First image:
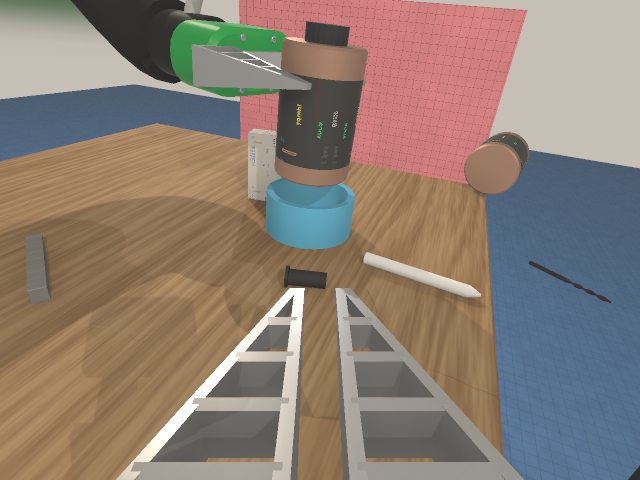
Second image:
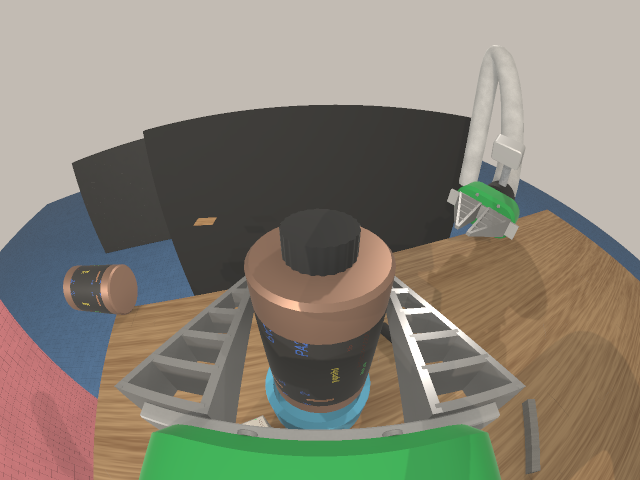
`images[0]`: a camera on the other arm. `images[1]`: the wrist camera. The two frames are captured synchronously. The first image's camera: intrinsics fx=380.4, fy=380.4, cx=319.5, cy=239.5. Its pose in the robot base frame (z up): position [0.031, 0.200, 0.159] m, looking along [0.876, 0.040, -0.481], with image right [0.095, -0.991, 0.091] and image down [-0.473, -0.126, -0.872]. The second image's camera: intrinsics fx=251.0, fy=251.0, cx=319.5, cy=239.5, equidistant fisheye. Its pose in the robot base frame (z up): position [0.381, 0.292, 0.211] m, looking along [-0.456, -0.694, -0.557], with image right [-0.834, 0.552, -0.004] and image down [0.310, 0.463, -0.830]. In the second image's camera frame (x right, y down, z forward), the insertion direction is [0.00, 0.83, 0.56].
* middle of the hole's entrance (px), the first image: (311, 191)
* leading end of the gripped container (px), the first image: (310, 173)
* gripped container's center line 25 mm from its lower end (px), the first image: (314, 144)
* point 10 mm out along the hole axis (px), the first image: (312, 180)
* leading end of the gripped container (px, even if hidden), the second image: (320, 372)
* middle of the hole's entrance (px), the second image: (317, 381)
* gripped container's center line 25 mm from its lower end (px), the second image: (320, 353)
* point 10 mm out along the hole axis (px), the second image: (317, 375)
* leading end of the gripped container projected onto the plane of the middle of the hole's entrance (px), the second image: (320, 381)
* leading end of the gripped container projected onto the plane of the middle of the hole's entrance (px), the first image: (309, 191)
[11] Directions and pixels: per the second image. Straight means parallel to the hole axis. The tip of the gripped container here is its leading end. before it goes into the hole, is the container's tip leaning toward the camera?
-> yes
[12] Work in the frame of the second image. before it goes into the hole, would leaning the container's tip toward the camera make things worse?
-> yes
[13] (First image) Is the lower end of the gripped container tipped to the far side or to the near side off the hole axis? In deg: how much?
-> 2° to the far side
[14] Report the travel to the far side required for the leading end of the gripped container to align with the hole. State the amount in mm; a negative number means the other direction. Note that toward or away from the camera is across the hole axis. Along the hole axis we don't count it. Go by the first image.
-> 1.0
